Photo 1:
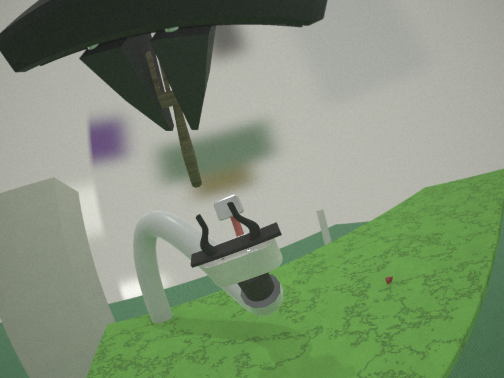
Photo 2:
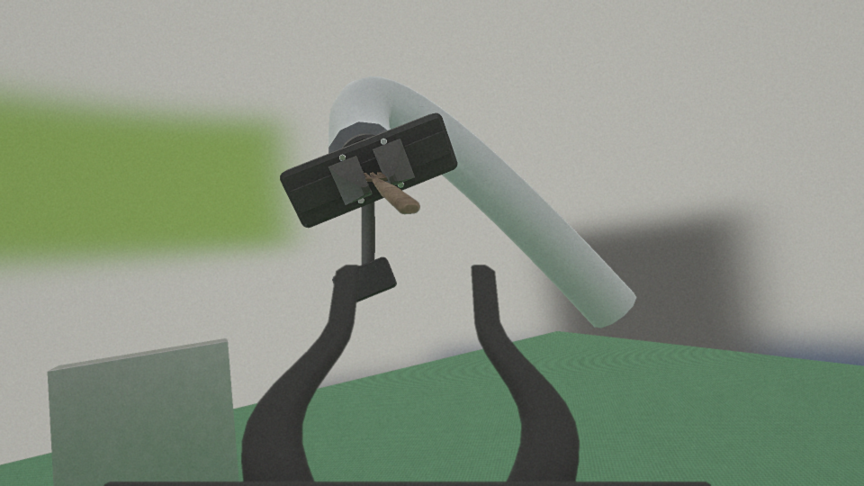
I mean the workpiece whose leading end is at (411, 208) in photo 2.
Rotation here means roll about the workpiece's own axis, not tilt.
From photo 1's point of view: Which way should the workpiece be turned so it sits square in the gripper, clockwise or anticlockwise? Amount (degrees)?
19° clockwise

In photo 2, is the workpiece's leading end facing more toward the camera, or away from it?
toward

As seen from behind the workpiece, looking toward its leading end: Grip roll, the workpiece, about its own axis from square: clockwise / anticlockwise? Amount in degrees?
19° anticlockwise
